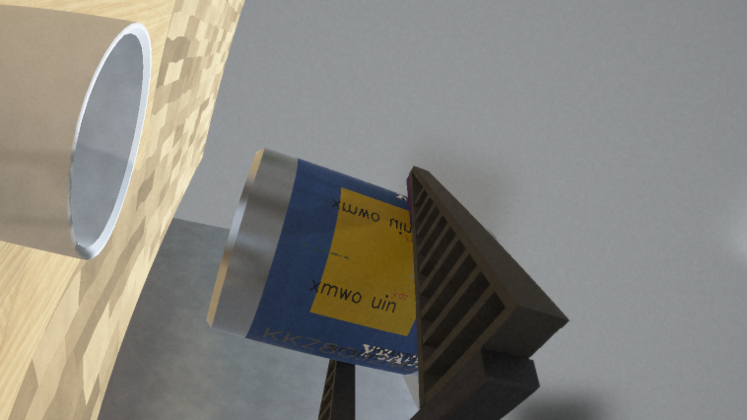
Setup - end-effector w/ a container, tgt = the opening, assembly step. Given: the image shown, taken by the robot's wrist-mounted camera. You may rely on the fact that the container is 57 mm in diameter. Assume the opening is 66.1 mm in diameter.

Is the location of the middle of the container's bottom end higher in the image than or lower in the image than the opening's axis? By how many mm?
Lower, 20.7 mm
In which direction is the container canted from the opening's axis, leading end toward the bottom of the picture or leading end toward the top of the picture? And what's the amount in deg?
Up, 5°
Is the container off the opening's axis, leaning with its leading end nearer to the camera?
No
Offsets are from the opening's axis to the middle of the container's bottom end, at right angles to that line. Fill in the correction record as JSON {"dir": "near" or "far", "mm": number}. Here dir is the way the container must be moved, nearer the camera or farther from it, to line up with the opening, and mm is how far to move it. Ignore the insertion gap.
{"dir": "far", "mm": 2.5}
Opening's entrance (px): (115, 141)
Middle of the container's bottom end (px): (229, 235)
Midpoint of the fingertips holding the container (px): (379, 245)
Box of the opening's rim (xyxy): [74, 34, 148, 248]
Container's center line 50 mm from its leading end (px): (379, 280)
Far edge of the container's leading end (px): (232, 230)
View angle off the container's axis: 89°
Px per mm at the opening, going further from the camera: 0.9
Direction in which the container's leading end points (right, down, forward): [-0.91, -0.28, -0.32]
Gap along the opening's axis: 42.2 mm
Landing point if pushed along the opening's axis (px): (98, 208)
